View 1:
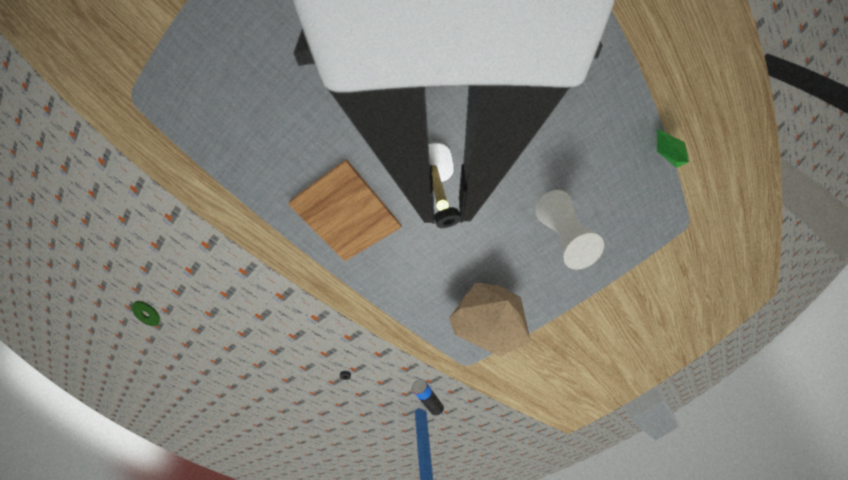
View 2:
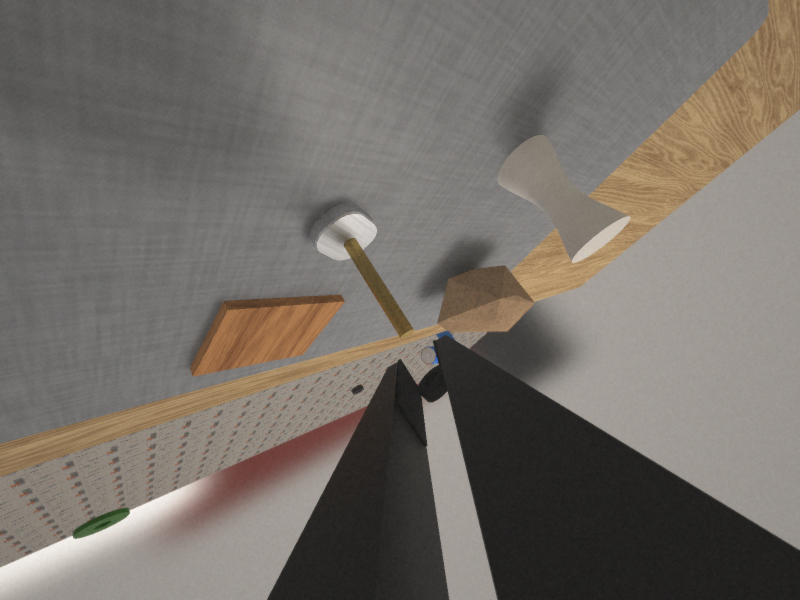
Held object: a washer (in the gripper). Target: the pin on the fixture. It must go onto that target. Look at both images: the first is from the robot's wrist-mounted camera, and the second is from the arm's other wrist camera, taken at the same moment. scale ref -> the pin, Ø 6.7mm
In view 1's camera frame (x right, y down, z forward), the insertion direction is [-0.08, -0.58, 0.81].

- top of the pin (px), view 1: [442, 205]
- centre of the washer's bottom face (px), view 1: [446, 213]
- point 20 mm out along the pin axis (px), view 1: [446, 223]
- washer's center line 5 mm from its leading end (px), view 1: [448, 221]
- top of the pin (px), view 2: [407, 334]
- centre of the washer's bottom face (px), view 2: [430, 378]
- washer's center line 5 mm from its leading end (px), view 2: [439, 387]
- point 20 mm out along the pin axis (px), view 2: [433, 375]
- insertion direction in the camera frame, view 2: [-0.50, -0.78, 0.37]
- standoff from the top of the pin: 21 mm
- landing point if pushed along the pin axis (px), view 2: [401, 331]
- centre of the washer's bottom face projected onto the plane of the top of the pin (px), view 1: [441, 194]
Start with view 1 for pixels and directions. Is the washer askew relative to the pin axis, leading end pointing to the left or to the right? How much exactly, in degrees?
left, 4°
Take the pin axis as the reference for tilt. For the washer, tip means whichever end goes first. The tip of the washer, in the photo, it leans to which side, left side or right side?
left
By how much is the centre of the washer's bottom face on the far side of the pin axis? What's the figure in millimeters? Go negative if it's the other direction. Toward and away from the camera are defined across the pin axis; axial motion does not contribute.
-8
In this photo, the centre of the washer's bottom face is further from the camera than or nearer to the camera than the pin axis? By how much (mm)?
nearer, 8 mm
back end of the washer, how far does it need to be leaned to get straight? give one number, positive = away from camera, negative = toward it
-32°
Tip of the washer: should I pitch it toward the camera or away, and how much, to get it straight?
Away, 32°
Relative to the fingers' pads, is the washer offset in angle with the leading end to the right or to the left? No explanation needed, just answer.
left
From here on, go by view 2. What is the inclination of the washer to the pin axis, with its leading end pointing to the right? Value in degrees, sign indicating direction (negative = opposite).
-13
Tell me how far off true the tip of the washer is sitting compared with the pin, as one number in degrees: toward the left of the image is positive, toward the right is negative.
13°
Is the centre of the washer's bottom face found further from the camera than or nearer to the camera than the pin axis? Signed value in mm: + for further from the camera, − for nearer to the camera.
-7
